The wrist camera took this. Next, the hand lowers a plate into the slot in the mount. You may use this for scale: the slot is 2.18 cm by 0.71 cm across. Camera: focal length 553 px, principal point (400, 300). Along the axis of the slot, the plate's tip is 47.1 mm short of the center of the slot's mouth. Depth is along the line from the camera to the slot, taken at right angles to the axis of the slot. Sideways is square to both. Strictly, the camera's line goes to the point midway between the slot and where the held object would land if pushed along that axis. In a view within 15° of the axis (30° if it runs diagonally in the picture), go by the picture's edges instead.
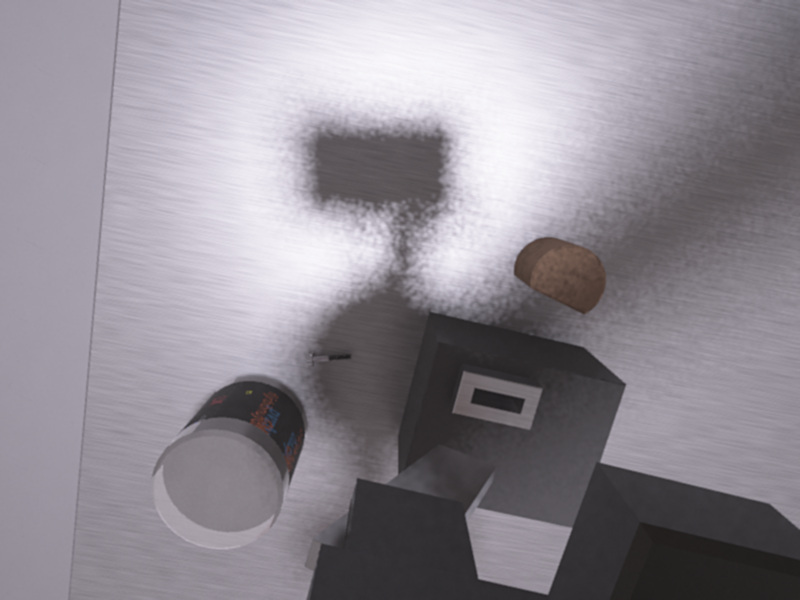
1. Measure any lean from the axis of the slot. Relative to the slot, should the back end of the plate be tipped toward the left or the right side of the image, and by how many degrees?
Toward the right side, 12 degrees

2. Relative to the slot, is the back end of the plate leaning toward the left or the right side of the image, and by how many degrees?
Toward the left side, 12 degrees

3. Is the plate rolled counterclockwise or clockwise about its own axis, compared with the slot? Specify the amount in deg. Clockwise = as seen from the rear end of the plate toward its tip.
1° clockwise

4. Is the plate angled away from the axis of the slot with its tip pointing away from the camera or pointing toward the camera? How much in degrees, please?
21° away

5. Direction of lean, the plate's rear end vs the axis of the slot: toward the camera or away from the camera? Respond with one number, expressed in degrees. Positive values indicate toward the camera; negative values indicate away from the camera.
21

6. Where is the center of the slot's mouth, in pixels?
(497, 401)

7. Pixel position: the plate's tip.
(465, 462)

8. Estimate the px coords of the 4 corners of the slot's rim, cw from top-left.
(474, 387), (525, 398), (520, 414), (470, 403)

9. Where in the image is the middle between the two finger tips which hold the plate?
(396, 534)

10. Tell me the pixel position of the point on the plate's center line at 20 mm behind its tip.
(452, 477)

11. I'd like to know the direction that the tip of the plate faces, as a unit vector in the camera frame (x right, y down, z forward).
[0.31, 0.07, 0.95]
